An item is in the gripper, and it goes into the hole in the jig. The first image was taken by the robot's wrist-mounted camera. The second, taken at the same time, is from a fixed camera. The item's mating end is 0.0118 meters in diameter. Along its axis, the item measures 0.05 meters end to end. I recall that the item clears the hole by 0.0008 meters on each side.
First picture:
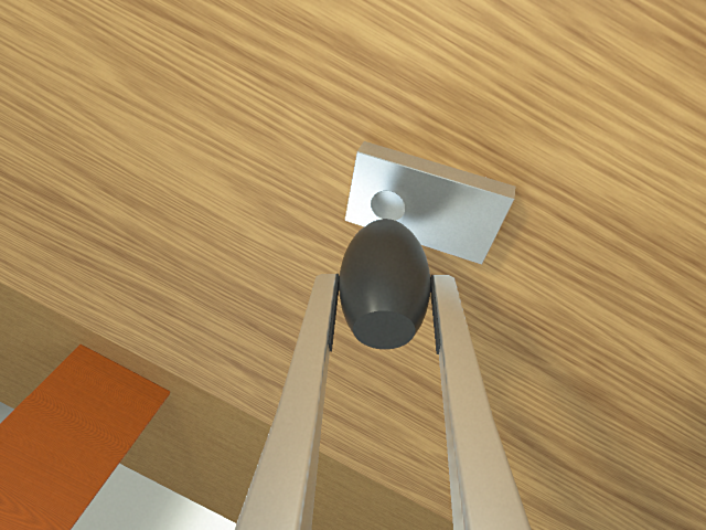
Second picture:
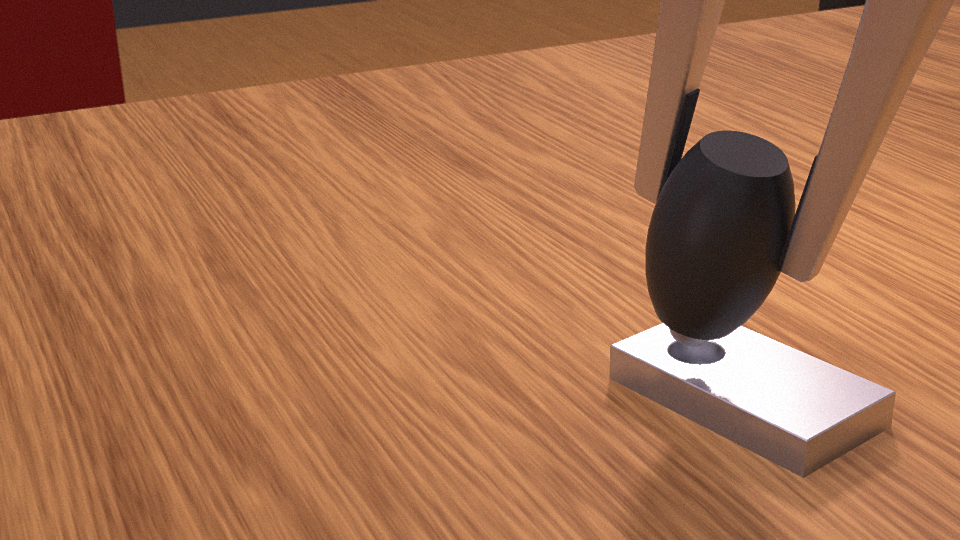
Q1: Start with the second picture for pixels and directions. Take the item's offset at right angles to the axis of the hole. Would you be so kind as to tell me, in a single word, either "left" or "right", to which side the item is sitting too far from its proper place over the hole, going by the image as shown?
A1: left

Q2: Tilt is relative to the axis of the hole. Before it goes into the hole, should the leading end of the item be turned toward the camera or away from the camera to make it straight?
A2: toward

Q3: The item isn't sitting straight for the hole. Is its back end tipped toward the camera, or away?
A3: Toward

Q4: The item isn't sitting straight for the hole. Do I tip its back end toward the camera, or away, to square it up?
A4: Away

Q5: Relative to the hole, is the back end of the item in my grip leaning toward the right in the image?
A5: Yes

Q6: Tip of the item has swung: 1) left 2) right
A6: 1

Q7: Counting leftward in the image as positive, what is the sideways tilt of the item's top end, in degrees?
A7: -11°

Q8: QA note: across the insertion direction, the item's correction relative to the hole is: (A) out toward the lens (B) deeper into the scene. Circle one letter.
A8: B

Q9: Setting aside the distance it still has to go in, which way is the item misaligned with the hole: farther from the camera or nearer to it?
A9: Nearer
